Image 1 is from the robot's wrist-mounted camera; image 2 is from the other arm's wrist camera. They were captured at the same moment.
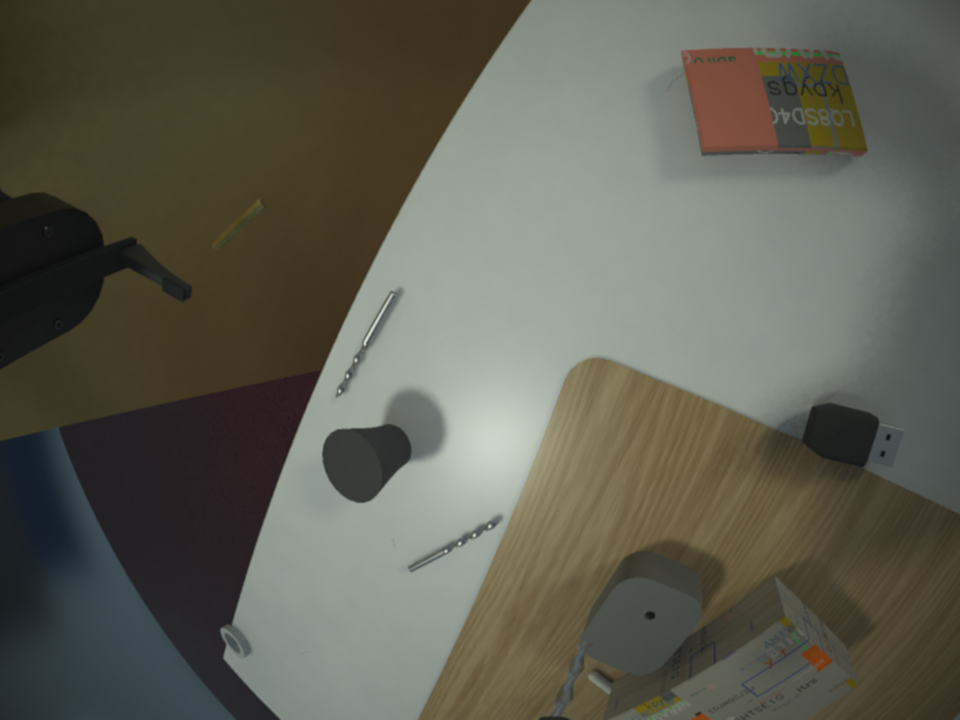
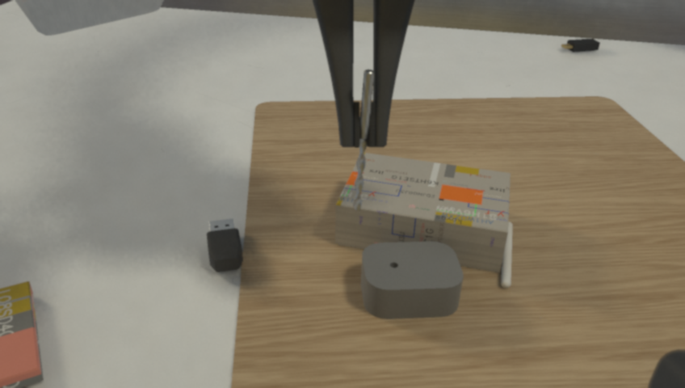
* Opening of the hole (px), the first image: (650, 615)
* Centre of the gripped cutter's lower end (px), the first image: (585, 643)
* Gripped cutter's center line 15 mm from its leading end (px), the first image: (565, 694)
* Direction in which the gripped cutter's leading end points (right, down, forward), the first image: [0.42, -0.16, 0.89]
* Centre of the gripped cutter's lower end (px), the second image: (356, 208)
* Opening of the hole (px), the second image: (394, 265)
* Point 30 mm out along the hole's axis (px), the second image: (399, 206)
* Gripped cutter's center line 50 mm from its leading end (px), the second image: (368, 74)
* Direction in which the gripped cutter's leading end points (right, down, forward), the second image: [-0.06, 0.85, 0.53]
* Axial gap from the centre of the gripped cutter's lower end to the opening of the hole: 44.6 mm
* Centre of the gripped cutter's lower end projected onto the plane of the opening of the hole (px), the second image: (353, 302)
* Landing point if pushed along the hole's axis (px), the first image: (616, 544)
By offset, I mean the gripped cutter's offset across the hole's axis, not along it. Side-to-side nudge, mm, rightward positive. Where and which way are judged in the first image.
14.9 mm
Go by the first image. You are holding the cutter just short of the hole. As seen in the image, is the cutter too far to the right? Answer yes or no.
No
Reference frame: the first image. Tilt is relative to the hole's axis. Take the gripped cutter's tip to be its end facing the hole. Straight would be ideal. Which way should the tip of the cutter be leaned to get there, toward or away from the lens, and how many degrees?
Away from the lens, 2.3°
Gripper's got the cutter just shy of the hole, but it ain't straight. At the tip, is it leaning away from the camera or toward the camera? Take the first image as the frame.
Toward
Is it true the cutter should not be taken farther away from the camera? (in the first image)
No
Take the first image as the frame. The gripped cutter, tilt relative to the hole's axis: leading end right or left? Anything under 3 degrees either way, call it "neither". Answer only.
neither
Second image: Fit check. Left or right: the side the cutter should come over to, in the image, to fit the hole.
Right
